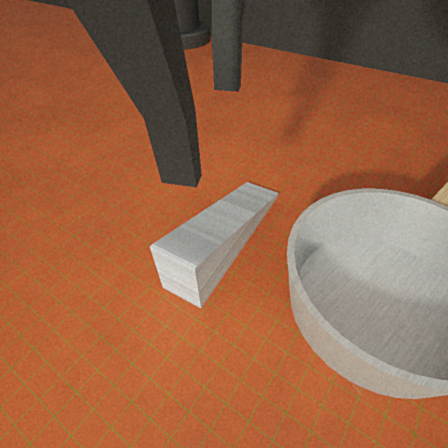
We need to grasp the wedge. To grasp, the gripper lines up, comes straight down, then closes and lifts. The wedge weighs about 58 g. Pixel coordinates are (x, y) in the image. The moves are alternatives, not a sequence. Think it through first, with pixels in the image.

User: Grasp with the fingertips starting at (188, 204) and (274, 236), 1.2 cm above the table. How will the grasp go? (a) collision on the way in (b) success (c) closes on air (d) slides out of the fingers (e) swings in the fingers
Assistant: Way in: clear.
The fingers overlap it by 1.0 cm from their tips.
Width at the pads: 2.7 cm
Once gripped, the pads press on it head-on.
Weight: about 58 g
Center of mass: (215, 238), 1.9 cm horizontally from the middle of where it's gripped
The pads can hold that.
Answer: b

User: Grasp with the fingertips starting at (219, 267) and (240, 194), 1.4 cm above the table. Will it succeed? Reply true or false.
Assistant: Way in: a finger hits the wedge at (204, 251).
Answer: false

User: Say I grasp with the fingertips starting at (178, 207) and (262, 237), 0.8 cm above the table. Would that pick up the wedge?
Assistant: Way in: clear.
The fingers overlap it by 1.5 cm from their tips.
Width at the pads: 2.7 cm
Once gripped, the pads press on it head-on.
Weight: about 58 g
Center of mass: (215, 238), 1.8 cm horizontally from the middle of where it's gripped
The pads can hold that.
Answer: Yes.

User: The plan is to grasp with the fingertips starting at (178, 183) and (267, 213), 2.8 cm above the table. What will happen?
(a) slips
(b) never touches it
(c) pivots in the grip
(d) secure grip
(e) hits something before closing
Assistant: Way in: clear.
Between the pads: nothing. They close 0.6 cm short of it.
Answer: b

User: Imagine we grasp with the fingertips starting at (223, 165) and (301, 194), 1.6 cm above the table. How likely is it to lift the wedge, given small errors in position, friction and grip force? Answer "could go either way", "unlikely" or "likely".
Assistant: Way in: clear.
Between the pads: nothing. They close 0.9 cm short of it.
Answer: unlikely
